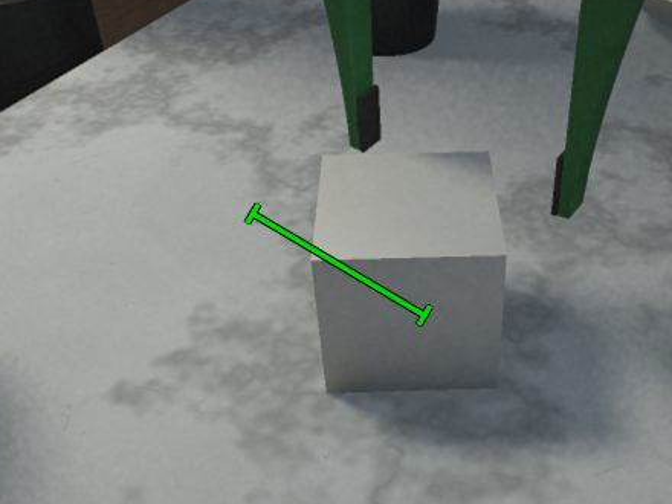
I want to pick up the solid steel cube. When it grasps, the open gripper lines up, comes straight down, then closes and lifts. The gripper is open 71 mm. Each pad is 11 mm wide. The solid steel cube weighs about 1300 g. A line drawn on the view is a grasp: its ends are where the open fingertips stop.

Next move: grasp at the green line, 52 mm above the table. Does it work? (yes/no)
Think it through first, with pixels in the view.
Open fingertips: (252, 213) and (424, 315)
Way in: clear.
The fingers overlap it by 4 mm from their tips.
They meet a corner or a slope.
That's too steep for friction to hold.
Answer: no
